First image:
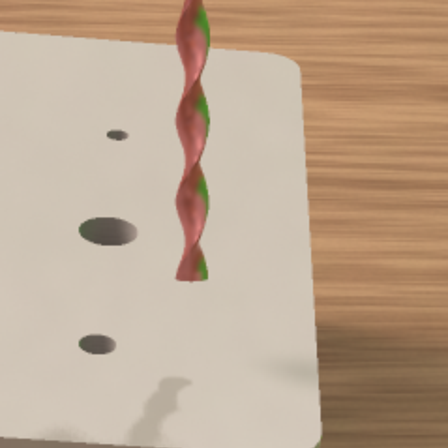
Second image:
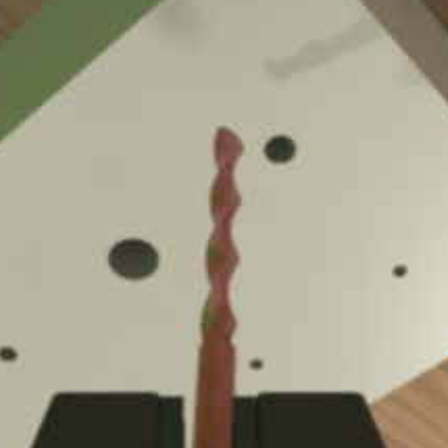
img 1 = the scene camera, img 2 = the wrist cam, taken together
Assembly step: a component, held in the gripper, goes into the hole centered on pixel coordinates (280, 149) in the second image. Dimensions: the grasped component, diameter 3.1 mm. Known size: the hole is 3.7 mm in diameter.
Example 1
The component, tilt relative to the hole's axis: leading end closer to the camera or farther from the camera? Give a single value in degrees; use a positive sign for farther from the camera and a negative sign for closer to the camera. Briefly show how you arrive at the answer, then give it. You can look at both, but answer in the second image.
Leading end at [229, 136]
30 mm back along its center line: [216, 366]
If it were straight, that would be at [235, 330]
The difference has a component of 37.6 px farther from the camera
At about 9.48 px/mm, that's 37.6 / 9.48 = 4.0 mm
Its back end leans asin(4.0 / 30) = 8° that way, so its leading end points closer to the camera
Answer: -8
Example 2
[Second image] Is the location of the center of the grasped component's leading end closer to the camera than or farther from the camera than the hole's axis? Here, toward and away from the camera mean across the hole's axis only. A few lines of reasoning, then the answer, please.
The second image: leading end at [229, 136], hole at [280, 149]
The first image: leading end at [191, 278], hole at [97, 344]
Let g be the gap along the axis, d the offset away from the second image's camera, and s the offset to the right in the second image
s ≈ -5.2 mm
In the second image it looks -1.9 mm out along the axis: 0.51 g + 0.86 d + 0.04 s = -1.9
In the first image it looks 6.7 mm out along the axis: 0.85 g + 0.32 d - 0.41 s = 6.7
Solving: g = 7.9 mm, d = -6.6 mm
Answer: Closer
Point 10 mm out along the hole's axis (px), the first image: [102, 253]
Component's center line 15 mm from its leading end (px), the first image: [192, 126]
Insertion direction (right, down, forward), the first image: [-0.09, 0.83, 0.55]
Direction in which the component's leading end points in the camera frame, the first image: [-0.02, 0.89, 0.45]
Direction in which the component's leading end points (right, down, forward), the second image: [0.05, -0.72, 0.70]
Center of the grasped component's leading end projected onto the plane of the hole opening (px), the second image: [228, 99]
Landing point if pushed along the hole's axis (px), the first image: [185, 349]
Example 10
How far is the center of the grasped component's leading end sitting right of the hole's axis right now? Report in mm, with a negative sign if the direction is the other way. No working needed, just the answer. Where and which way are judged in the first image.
+8.5
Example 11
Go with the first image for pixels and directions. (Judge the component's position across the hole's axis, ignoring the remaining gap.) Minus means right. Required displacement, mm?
8.5 mm
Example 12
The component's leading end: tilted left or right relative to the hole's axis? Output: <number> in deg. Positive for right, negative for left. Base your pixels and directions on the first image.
+4
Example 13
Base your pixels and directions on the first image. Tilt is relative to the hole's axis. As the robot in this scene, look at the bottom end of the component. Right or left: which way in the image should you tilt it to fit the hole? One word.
left
